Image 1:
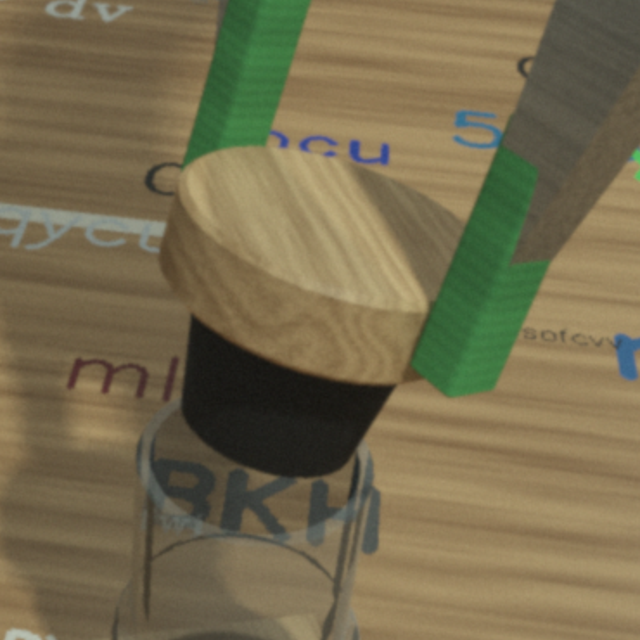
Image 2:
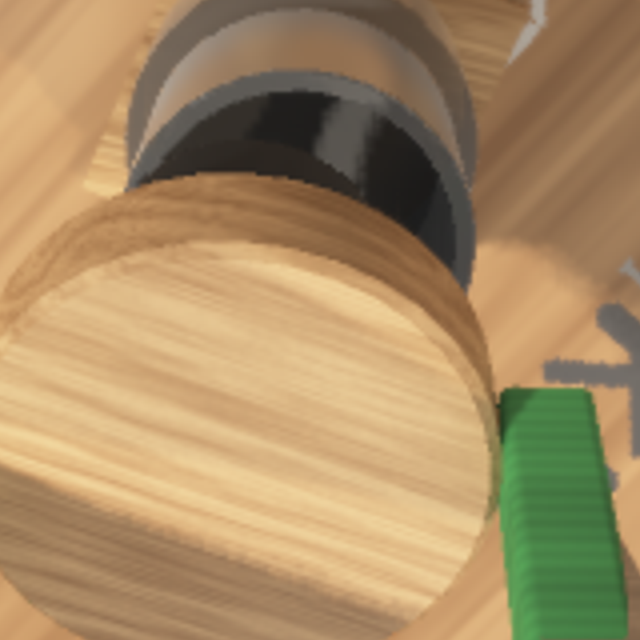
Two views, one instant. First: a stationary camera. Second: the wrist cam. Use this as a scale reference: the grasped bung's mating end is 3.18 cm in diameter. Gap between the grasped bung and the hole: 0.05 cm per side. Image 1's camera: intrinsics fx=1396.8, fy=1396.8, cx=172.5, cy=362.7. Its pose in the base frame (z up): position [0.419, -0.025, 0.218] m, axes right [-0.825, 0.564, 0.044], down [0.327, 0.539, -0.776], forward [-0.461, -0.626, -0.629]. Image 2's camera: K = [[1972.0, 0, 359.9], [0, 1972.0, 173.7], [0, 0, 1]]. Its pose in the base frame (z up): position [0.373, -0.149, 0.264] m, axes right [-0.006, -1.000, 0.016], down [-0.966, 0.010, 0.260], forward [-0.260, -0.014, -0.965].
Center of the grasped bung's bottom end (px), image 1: (267, 422)
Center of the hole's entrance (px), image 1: (255, 458)
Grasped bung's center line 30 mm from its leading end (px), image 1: (330, 244)
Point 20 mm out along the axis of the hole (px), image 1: (266, 357)
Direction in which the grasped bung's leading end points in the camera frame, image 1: [-0.25, 0.83, 0.50]
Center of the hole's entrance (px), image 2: (296, 246)
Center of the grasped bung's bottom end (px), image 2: (247, 260)
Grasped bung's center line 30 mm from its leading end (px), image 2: (231, 450)
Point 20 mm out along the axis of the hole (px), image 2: (293, 310)
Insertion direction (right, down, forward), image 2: [-0.02, -0.26, 0.97]
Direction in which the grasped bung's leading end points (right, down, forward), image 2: [-0.01, -0.49, 0.87]
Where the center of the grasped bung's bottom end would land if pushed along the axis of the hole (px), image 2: (252, 225)
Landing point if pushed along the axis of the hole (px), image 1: (260, 480)

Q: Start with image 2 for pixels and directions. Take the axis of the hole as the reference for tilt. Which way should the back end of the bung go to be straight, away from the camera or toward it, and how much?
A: Toward the camera, 14 degrees.

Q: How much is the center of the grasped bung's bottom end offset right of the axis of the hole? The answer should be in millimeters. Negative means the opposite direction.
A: -4.7

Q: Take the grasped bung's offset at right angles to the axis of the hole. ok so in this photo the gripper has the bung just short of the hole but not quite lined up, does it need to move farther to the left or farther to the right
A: farther to the right

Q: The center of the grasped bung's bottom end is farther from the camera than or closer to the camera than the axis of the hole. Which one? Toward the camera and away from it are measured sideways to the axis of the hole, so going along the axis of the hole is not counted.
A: Closer

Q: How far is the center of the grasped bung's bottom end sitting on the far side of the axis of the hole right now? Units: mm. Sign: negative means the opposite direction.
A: -1.8
